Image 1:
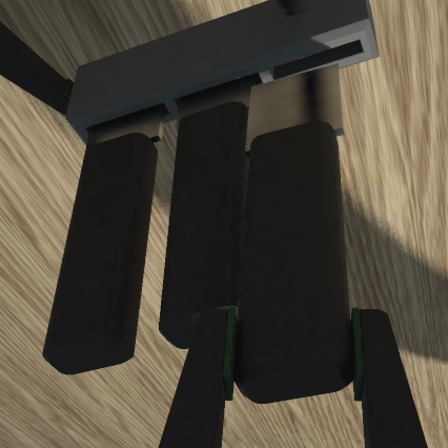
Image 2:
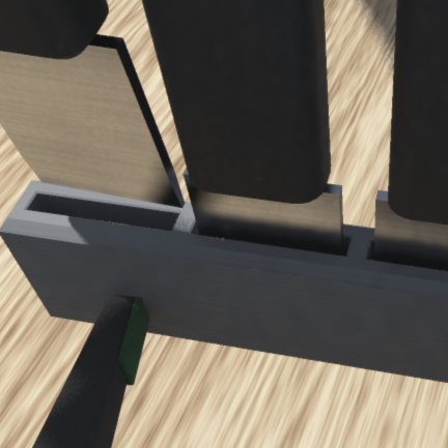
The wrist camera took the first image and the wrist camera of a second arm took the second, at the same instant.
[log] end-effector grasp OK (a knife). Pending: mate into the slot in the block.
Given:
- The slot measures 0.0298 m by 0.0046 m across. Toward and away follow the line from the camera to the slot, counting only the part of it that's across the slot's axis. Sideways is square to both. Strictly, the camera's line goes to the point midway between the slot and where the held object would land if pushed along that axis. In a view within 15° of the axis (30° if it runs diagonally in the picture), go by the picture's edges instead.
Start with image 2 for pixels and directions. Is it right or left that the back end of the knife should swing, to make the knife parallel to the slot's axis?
right

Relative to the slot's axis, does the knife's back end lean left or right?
left

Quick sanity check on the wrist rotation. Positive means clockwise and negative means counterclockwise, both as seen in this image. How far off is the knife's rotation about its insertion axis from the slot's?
3°

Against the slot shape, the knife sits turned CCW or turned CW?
CW

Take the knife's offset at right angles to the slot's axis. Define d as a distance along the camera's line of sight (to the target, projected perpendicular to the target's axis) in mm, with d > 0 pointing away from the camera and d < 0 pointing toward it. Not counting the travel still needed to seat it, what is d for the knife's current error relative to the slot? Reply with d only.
-6.4

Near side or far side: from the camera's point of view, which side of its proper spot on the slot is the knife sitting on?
Near side

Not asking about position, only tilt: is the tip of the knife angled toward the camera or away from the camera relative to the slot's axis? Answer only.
away

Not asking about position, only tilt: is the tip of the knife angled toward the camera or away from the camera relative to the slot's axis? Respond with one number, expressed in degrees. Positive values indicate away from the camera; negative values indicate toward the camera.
5

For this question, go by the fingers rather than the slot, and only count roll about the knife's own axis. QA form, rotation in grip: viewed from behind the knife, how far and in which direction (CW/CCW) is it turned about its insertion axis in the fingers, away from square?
16° CCW
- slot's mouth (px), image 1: (315, 60)
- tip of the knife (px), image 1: (294, 76)
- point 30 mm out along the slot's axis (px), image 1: (321, 123)
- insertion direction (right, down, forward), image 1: [-0.03, -0.80, 0.59]
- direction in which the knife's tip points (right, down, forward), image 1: [0.00, -0.73, 0.68]
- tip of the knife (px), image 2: (112, 192)
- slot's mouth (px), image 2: (102, 210)
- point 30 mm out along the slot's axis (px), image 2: (46, 79)
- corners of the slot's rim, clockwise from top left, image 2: (36, 191), (179, 212), (171, 229), (25, 208)
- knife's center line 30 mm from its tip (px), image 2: (42, 59)
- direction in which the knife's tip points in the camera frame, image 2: [0.05, 0.51, 0.86]
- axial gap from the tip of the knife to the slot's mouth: 9.1 mm
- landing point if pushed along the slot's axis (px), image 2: (126, 227)
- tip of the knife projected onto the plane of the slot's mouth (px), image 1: (293, 58)

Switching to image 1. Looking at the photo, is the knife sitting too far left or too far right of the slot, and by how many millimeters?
Too far left, 6.8 mm

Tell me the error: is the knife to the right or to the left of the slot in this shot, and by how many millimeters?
To the left, 6.8 millimeters

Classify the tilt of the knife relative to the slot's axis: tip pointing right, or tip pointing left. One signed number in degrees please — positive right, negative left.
2
